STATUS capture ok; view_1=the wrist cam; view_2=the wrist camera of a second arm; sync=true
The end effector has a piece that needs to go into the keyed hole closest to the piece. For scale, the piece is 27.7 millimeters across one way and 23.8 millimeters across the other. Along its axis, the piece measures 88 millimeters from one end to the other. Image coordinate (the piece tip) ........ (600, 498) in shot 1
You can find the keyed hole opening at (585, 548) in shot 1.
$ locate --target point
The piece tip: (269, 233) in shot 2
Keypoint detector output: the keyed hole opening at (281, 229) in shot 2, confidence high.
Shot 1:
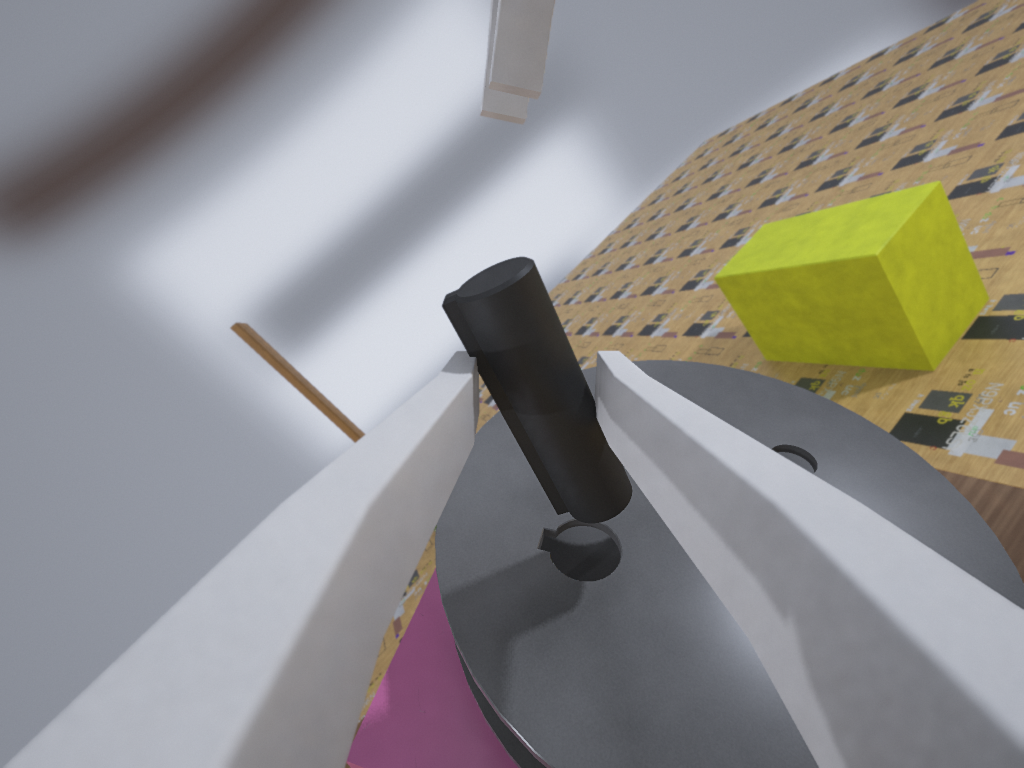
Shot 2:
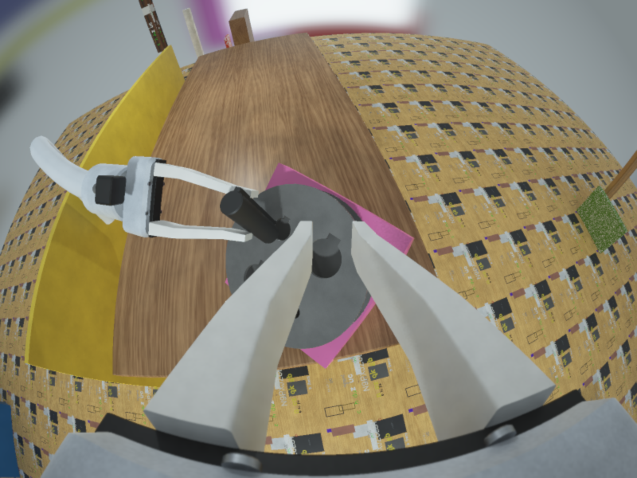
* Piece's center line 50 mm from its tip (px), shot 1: (546, 386)
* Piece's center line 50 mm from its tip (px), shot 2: (249, 218)
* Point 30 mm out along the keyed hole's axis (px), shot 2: (266, 229)
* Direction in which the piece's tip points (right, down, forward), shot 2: [0.23, 0.30, 0.93]
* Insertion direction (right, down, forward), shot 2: [0.43, -0.01, 0.90]
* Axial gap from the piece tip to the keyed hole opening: 25.8 mm
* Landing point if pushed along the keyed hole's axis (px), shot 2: (281, 234)
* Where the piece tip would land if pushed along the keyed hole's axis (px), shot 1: (597, 542)
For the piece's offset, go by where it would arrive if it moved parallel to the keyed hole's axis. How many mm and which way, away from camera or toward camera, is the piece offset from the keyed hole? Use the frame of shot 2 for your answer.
1.3 mm toward the camera.
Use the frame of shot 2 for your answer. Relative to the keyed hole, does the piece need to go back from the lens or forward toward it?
Back from the lens, 1.3 mm.
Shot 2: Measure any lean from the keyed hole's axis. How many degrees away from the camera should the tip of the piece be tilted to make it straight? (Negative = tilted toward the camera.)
-11°
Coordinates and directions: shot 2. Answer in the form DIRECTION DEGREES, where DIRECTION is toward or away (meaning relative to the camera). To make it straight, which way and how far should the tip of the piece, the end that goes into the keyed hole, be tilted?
toward 11
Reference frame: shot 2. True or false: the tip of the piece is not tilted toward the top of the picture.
True
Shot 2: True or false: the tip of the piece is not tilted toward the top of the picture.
True
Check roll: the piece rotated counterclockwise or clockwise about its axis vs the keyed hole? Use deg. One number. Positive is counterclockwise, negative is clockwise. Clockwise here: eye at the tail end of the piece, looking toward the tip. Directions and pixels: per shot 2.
17
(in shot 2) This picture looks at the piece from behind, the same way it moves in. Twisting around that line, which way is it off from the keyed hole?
Counterclockwise.
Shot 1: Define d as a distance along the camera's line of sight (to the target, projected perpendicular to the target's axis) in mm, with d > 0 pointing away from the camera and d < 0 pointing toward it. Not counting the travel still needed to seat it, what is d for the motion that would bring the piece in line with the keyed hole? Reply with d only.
-3.2
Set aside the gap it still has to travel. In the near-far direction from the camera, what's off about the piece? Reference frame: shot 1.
It's too far from the camera.
